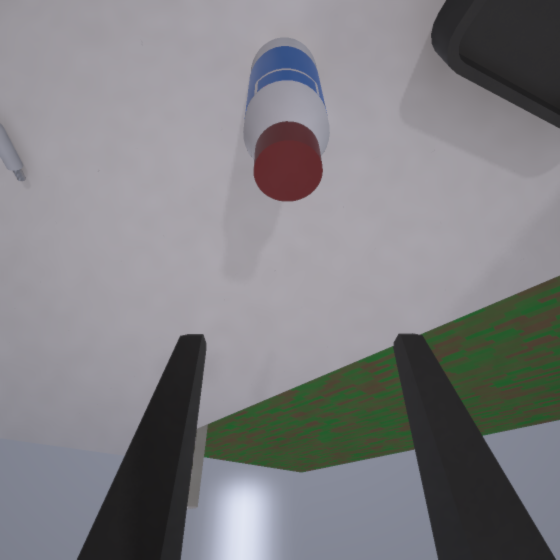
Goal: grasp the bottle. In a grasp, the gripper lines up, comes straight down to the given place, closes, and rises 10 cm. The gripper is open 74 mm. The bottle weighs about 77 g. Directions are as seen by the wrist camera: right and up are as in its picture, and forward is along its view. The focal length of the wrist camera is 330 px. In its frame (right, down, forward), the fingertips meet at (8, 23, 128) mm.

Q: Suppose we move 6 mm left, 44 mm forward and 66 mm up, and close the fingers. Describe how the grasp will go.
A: The fingers miss it, and close on air.

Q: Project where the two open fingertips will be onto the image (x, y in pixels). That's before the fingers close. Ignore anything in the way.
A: (213, 196) and (355, 196)

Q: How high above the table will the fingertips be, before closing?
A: 76 mm
